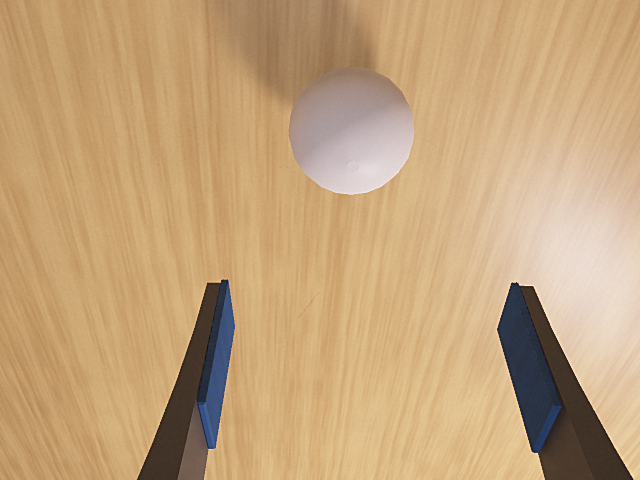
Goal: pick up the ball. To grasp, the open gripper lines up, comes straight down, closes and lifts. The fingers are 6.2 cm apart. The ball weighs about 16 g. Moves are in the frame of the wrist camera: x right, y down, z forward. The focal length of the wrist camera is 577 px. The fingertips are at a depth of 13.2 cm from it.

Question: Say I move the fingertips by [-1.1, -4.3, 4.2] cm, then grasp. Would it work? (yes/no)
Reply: yes

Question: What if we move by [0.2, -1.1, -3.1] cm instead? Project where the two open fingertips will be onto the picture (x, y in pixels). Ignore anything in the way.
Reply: [218, 257] and [572, 261]

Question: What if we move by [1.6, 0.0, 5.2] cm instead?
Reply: [307, 285] and [502, 287]

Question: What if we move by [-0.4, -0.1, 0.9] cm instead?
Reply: [221, 293] and [474, 295]

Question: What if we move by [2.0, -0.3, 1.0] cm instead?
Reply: [318, 285] and [571, 288]

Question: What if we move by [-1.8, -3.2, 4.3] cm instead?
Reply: [193, 183] and [397, 184]

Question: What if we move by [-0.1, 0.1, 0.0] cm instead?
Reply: [229, 308] and [500, 311]

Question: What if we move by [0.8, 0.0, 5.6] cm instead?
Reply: [284, 284] and [474, 286]

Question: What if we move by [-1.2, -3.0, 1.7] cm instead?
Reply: [195, 179] and [435, 181]
